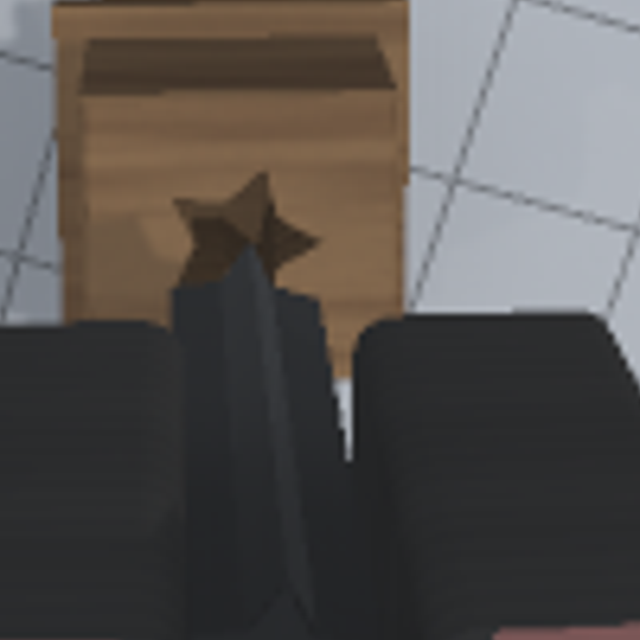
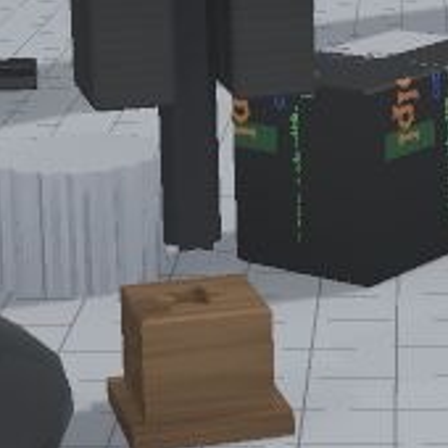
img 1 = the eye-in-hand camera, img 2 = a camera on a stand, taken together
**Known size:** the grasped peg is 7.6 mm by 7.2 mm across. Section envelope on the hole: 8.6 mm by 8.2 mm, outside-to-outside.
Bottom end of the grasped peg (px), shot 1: (242, 314)
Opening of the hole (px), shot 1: (240, 243)
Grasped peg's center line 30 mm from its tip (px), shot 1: (267, 590)
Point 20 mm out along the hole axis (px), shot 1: (254, 385)
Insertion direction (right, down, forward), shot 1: [-0.01, -0.21, 0.98]
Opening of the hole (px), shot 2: (194, 296)
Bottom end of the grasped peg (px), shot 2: (193, 244)
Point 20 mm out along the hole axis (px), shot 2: (189, 147)
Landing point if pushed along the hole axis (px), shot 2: (195, 299)
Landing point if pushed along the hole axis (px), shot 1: (237, 267)

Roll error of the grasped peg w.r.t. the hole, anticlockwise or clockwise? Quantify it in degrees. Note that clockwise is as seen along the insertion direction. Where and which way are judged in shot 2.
Anticlockwise, 12°

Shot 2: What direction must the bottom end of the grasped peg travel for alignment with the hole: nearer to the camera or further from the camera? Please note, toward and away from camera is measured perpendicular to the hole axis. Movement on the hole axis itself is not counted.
Further

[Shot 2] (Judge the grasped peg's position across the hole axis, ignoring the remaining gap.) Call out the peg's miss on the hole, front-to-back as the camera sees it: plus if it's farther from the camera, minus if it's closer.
-1 mm
